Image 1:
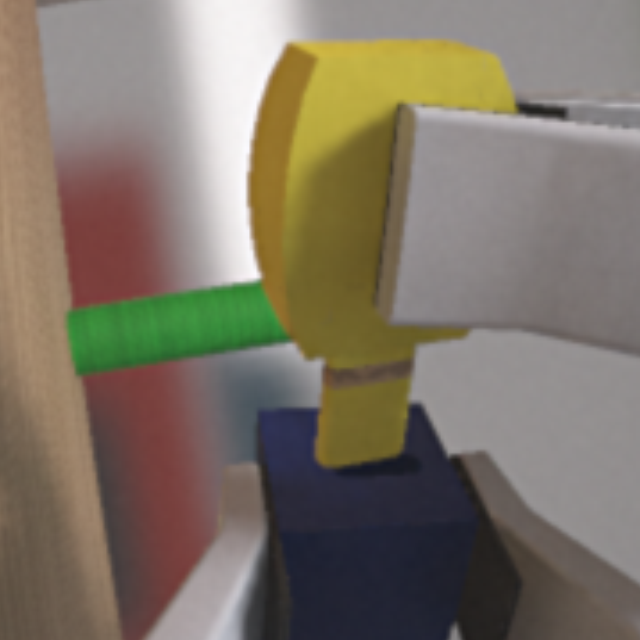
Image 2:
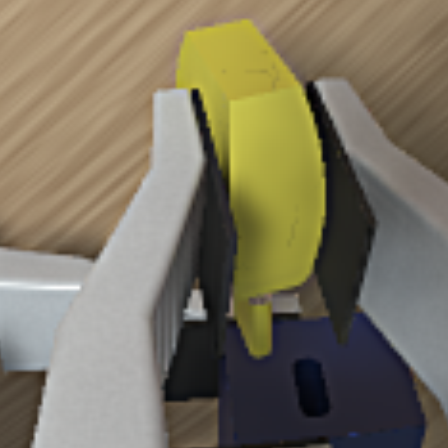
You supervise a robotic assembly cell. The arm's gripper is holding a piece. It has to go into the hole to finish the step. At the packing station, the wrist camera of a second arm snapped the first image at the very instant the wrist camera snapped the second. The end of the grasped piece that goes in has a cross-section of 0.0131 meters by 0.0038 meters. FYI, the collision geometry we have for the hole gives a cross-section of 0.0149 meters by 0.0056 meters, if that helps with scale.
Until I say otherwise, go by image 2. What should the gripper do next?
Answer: Tilt the piece's back end 3° right, pivoting on its tip. Turn it 11° clockwise, as seen from its back end. Shift the piece 12 mm right and 4 mm towards the camera. Then slide it straight in.
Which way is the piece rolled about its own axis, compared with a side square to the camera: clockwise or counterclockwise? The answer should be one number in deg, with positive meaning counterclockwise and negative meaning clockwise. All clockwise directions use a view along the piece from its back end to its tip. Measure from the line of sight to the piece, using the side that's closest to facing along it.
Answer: 16
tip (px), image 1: [359, 454]
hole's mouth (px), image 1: [378, 465]
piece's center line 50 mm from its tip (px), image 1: [389, 107]
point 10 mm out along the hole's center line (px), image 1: [384, 413]
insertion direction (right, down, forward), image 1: [0.03, 0.91, 0.40]
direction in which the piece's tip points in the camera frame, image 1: [0.03, 0.89, 0.45]
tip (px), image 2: [252, 332]
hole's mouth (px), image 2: [311, 387]
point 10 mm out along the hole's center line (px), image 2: [315, 350]
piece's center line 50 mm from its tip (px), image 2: [242, 98]
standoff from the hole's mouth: 10 mm
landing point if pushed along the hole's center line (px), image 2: [250, 368]
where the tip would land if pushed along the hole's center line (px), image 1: [353, 508]
